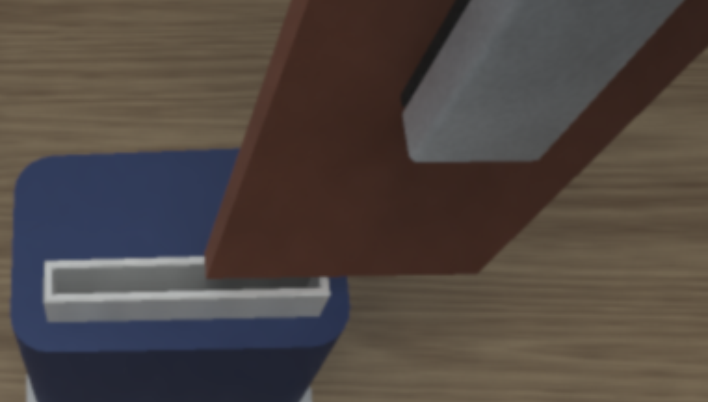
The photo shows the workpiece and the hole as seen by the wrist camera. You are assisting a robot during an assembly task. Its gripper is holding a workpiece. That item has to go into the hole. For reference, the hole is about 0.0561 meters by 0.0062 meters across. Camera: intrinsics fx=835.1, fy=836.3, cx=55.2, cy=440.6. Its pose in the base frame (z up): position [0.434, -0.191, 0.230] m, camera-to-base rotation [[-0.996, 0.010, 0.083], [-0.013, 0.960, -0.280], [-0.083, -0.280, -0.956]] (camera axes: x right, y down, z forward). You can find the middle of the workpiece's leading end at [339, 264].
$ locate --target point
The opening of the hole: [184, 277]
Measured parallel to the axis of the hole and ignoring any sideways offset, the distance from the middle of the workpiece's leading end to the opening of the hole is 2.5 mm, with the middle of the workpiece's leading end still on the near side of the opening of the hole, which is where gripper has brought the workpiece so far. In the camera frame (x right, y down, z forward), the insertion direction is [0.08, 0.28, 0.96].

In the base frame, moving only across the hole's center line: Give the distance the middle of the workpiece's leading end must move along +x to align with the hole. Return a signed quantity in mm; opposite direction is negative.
31.6
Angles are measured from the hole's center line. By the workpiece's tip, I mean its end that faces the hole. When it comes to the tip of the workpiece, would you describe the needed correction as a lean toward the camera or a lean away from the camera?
Away
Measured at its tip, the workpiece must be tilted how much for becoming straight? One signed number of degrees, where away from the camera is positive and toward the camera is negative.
+2°
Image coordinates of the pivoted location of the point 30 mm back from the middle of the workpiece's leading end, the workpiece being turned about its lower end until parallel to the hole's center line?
[382, 180]
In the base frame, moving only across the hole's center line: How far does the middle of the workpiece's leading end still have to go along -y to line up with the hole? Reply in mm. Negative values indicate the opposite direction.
-0.6
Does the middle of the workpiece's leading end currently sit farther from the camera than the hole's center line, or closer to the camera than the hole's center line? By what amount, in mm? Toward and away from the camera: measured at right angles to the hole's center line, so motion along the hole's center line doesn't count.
farther, 10.8 mm
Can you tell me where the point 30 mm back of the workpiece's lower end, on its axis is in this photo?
[396, 179]
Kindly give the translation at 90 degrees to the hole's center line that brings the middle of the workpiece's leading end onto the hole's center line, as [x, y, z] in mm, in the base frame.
[31.6, 0.6, 0.0]
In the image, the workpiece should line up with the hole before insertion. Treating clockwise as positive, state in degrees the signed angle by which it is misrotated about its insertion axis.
-2°
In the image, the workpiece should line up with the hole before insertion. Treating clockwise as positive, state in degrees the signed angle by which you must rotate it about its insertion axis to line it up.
+2°
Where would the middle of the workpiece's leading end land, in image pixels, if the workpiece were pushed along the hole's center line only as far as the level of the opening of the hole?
[336, 270]
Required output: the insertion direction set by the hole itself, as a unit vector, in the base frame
[0.00, 0.00, -1.00]
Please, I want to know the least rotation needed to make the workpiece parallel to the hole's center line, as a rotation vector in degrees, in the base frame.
[0, 5, 0]
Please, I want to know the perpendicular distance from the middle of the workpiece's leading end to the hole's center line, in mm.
31.6 mm
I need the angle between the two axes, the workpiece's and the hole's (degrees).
5°
